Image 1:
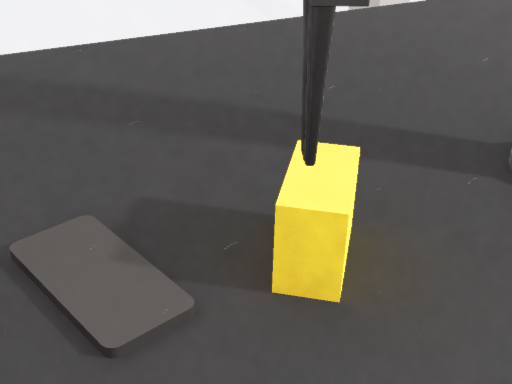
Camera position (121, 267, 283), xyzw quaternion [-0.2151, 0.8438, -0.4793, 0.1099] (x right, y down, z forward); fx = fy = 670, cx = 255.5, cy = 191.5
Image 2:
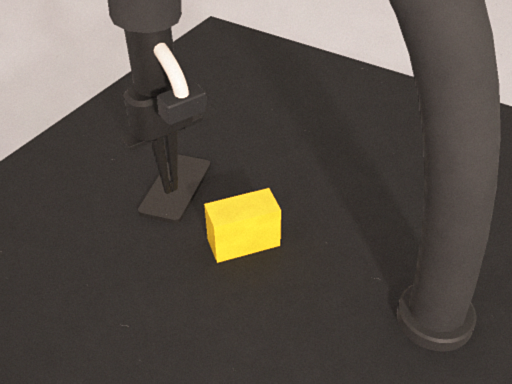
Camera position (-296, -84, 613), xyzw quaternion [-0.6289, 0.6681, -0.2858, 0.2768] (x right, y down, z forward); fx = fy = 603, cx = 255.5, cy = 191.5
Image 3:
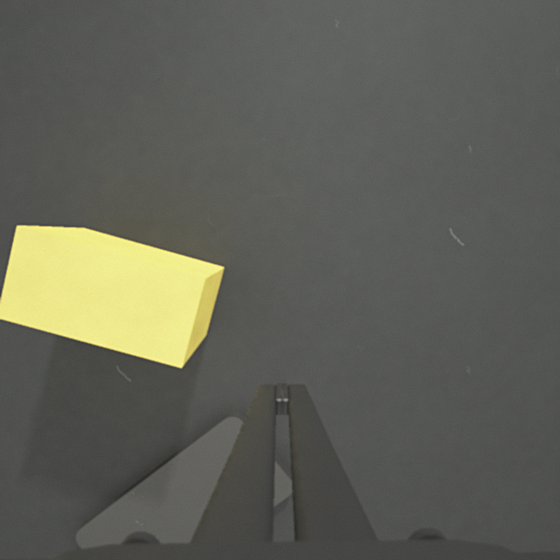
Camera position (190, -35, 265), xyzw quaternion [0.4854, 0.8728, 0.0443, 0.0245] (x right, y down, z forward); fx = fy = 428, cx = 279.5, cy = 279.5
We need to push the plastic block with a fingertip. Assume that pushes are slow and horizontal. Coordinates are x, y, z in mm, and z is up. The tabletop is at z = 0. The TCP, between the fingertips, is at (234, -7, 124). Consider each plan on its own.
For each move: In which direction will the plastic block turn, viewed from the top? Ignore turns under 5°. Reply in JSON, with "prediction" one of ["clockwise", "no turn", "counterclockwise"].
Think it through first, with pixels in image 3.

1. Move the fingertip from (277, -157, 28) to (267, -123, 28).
Center of mass: (126, 289)
Path: (9, 253) to (73, 271)
The line of the push goes through the center of mass.
That leaves almost no lever to turn it.
Answer: {"prediction": "no turn"}

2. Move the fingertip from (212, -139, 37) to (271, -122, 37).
Center of mass: (126, 289)
Path: (88, 166) to (62, 279)
Looking along the push, its line passes 33 mm right of the center of mass.
Pushing on the right turns it counterclockwise.
Answer: {"prediction": "counterclockwise"}

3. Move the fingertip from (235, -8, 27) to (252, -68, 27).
Center of mass: (126, 289)
Path: (279, 328) to (173, 299)
The line of the push goes through the center of mass.
That leaves almost no lever to turn it.
Answer: {"prediction": "no turn"}

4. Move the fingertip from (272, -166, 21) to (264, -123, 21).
Center of mass: (126, 289)
Path: (9, 238) to (80, 266)
Looking along the push, its line passes 1 mm right of the center of mass.
That leaves almost no lever to turn it.
Answer: {"prediction": "no turn"}
